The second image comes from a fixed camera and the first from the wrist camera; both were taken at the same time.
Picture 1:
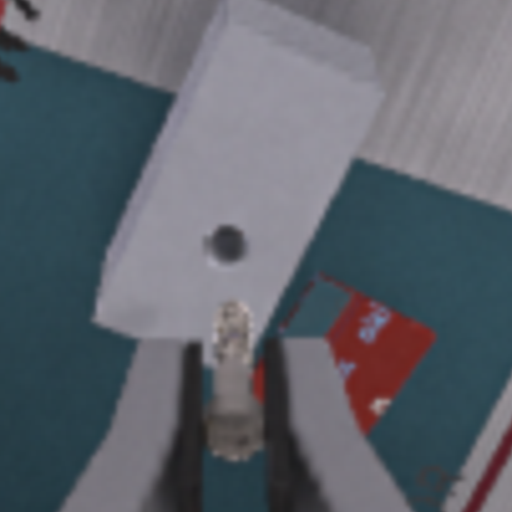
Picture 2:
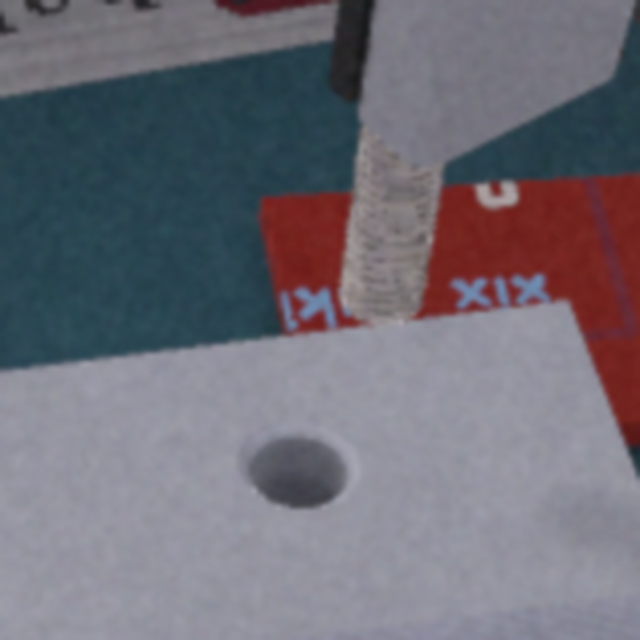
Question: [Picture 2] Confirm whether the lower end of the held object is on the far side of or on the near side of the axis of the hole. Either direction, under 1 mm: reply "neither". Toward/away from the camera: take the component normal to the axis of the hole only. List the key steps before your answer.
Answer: Picture 2: tip at (381, 297), hole at (299, 464)
Picture 1: tip at (233, 314), hole at (227, 248)
Let g be the gap along the axis, d the offset away from picture 2's camera, and s the offset to the right in picture 2
s ≈ 3.4 mm
In picture 2 it looks 10.3 mm out along the axis: 0.7 g + 0.72 d - 0.01 s = 10.3
In picture 1 it looks 0.9 mm across the axis (right is positive): 0.72 d - 0.69 s = 0.9
Solving: g = 10.1 mm, d = 4.5 mm
=> Far side
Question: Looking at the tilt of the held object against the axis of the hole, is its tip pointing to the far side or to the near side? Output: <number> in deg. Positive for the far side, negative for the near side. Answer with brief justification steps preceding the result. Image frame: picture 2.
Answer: Tip at (381, 297)
10 mm back along its center line: (399, 171)
If it were straight, that would be at (399, 171)
The difference has a component of 0.0 px to the far side
At about 11.88 px/mm, that's 0.0 / 11.88 = 0.0 mm
Its back end leans asin(0.0 / 10) = 0° that way
=> 0
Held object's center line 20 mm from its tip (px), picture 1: (233, 390)
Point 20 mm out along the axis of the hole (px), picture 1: (227, 314)
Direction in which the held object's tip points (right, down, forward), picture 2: [0.03, 0.62, 0.78]
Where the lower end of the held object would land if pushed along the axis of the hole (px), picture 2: (363, 418)
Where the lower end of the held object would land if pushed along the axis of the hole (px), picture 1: (232, 281)
